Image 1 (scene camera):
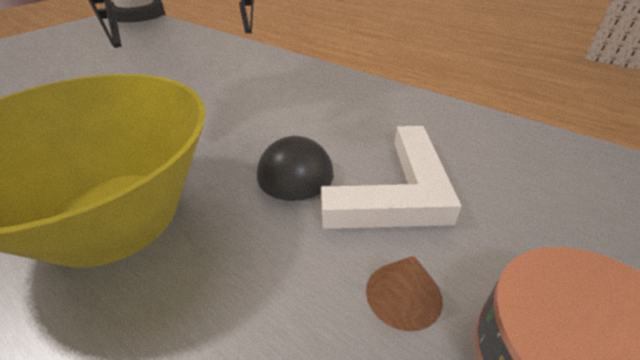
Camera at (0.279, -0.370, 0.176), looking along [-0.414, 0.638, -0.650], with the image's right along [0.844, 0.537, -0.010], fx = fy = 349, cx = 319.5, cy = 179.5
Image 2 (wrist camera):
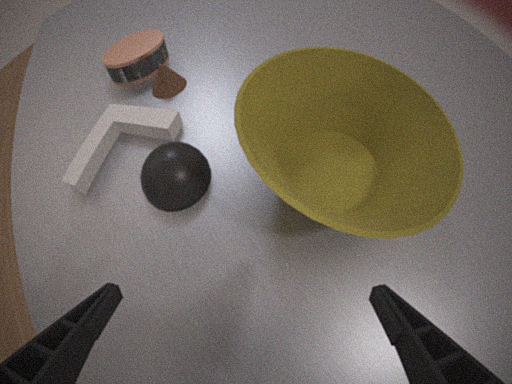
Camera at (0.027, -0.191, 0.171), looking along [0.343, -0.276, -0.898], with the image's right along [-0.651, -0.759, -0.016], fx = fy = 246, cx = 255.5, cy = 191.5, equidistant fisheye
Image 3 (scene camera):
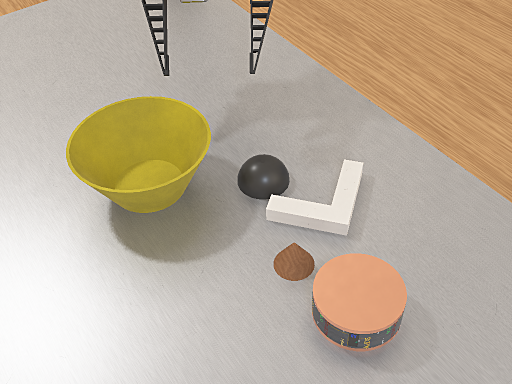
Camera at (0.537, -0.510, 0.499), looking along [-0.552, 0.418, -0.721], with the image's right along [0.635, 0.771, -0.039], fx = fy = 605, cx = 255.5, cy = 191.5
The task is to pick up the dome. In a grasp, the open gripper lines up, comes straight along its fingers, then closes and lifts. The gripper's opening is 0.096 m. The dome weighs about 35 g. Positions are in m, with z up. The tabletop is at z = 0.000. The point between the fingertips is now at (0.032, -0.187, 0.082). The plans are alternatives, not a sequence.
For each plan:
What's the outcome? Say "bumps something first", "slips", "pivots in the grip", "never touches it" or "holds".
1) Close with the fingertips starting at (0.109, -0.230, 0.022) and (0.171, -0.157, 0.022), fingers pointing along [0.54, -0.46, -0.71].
slips
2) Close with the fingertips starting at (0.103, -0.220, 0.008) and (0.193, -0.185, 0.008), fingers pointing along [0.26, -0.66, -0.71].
holds
